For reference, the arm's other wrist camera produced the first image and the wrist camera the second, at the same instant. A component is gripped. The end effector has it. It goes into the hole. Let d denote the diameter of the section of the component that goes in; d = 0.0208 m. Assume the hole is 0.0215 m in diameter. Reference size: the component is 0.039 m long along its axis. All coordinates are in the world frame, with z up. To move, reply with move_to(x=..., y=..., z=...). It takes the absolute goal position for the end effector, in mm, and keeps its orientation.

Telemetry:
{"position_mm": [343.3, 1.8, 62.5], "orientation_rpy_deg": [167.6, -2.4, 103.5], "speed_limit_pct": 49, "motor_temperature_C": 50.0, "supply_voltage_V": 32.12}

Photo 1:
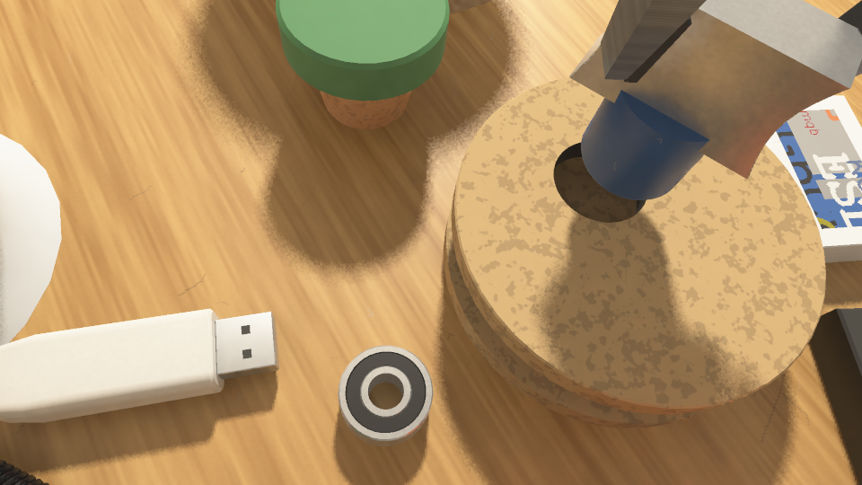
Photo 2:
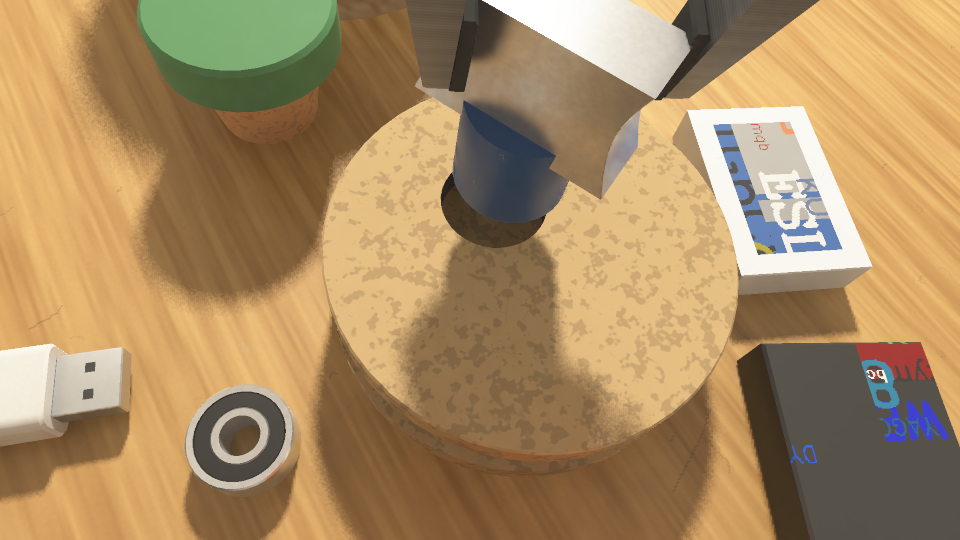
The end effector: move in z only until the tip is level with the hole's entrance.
move_to(x=343.3, y=1.8, z=51.1)
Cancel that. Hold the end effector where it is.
move_to(x=343.3, y=1.8, z=62.5)
